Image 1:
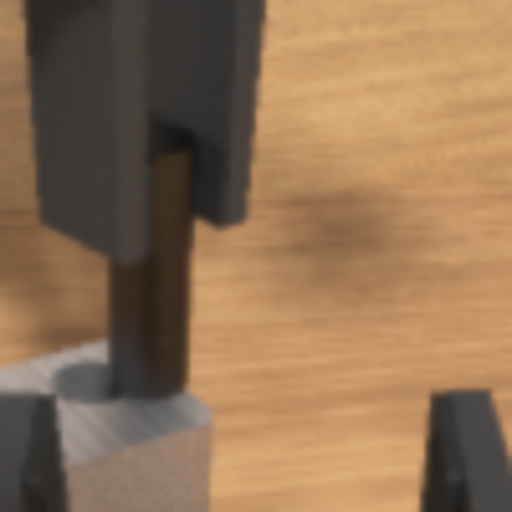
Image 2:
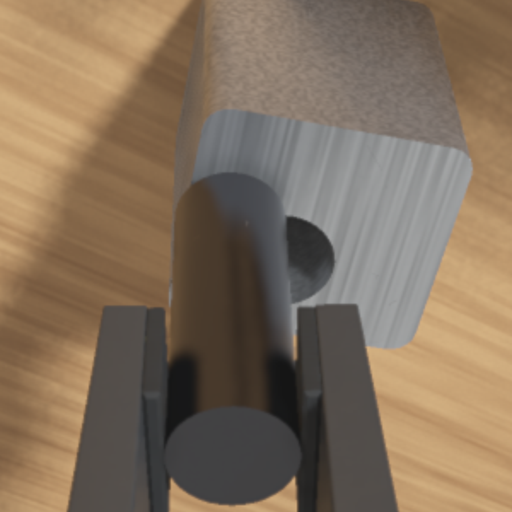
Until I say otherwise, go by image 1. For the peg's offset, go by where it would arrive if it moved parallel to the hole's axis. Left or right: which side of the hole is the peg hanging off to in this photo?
right

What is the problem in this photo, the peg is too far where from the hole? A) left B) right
B

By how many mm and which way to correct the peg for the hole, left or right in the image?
10.9 mm left

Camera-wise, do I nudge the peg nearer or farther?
farther
